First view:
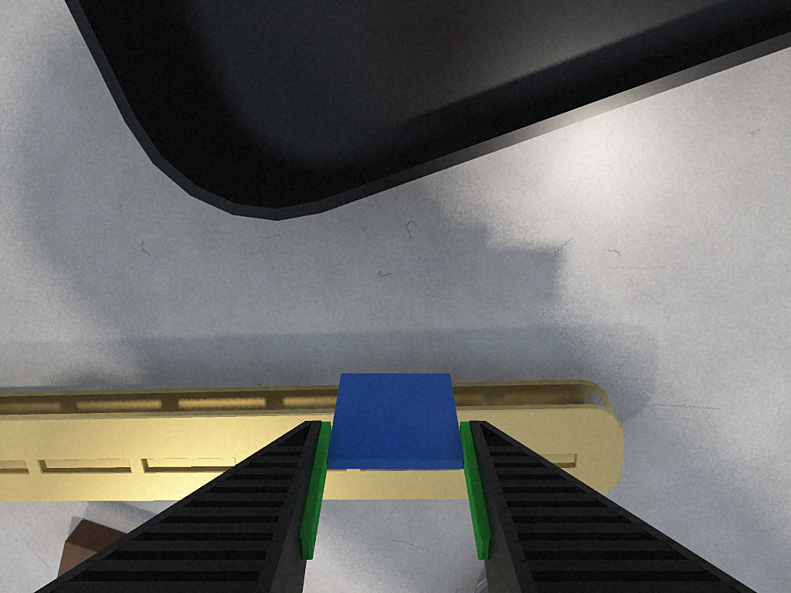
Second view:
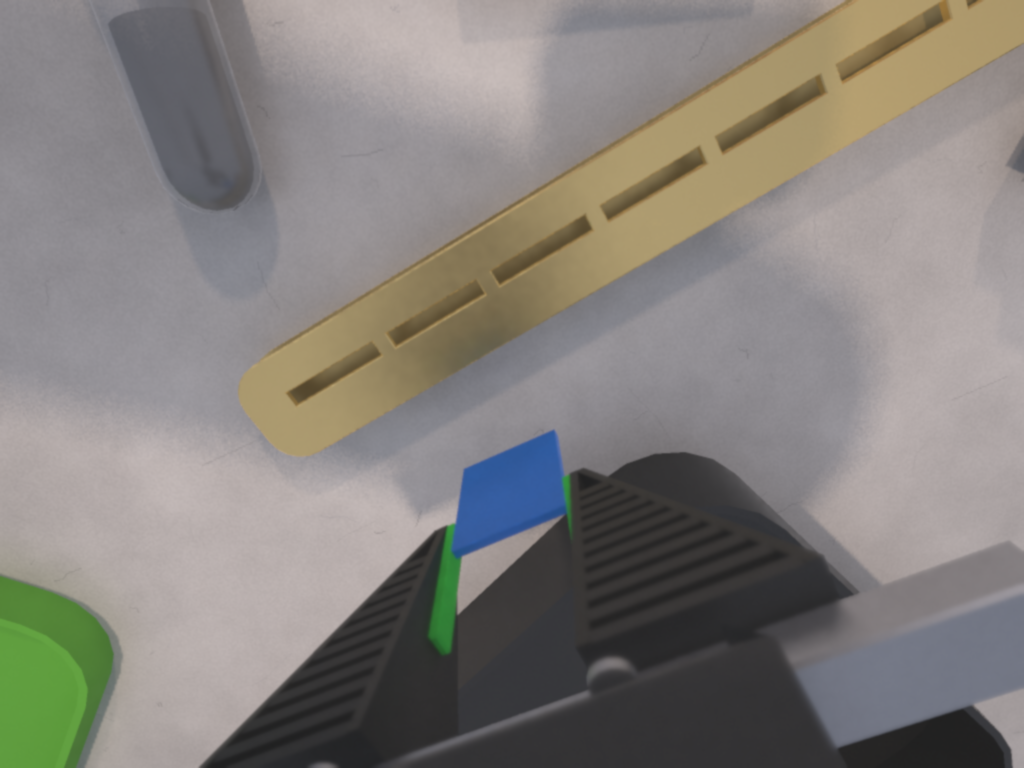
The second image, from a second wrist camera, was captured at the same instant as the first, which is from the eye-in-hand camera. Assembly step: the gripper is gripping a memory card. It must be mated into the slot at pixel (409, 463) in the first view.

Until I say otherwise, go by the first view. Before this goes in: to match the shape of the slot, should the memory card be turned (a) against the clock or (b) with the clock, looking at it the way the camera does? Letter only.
a

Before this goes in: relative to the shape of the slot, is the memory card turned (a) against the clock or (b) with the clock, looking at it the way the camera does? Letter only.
b

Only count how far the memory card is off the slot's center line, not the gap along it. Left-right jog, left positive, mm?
-5.7 mm

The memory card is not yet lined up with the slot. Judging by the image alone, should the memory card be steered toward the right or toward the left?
Toward the right

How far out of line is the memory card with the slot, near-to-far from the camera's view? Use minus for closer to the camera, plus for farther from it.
-34.2 mm

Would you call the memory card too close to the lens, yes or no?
Yes

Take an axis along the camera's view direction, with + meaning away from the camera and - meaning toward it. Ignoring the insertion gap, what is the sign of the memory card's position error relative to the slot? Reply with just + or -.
-

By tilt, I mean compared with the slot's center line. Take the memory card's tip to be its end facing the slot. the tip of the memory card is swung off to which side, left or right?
left

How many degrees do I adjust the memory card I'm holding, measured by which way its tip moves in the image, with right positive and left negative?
4.3°
